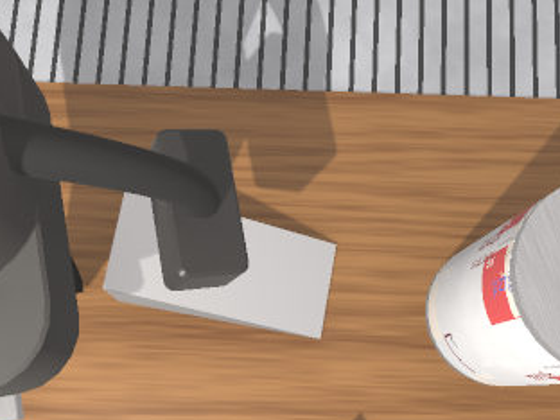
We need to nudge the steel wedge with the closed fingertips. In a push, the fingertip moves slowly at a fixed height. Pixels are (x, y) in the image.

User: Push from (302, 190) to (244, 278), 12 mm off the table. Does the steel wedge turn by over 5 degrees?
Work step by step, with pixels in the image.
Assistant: In the image, it goes mostly down.
The center of mass is at (197, 262).
The push's line passes right of the center of mass.
Pushing down, right of the center of mass, turns it clockwise.
Answer: Yes
